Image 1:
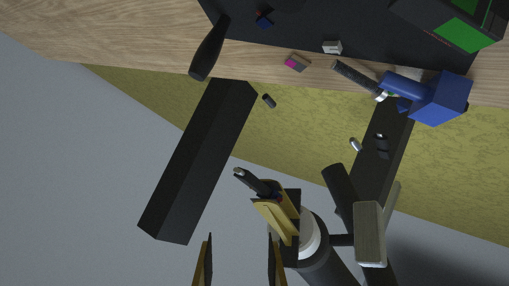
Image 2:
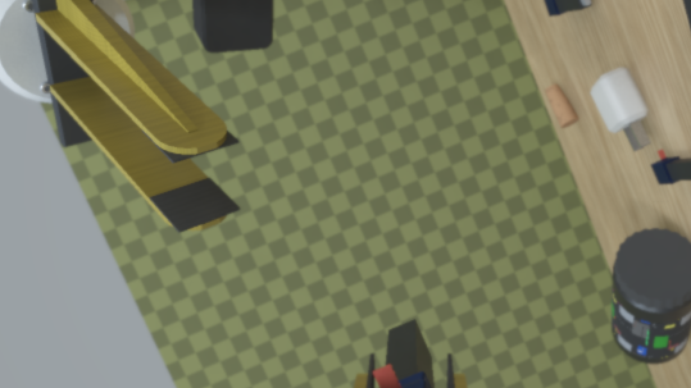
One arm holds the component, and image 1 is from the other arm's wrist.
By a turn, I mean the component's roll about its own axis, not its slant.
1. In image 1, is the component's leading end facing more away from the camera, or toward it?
toward

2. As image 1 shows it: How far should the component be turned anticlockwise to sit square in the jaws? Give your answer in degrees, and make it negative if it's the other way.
23
